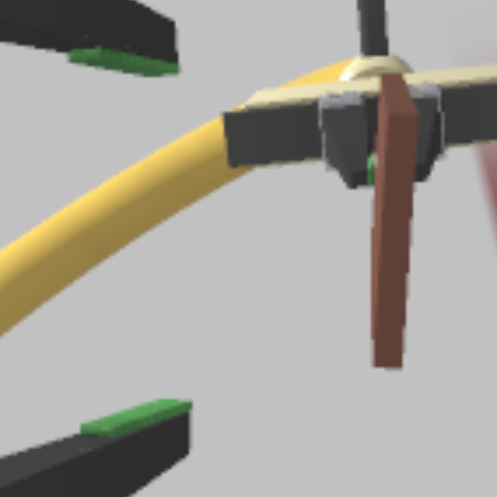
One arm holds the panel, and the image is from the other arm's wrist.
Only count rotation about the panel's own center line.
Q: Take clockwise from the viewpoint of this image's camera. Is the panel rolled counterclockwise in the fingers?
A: no
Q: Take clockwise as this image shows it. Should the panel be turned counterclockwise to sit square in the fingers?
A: yes
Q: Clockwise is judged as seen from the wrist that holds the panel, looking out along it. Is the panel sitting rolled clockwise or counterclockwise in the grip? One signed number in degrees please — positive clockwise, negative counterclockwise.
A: -9
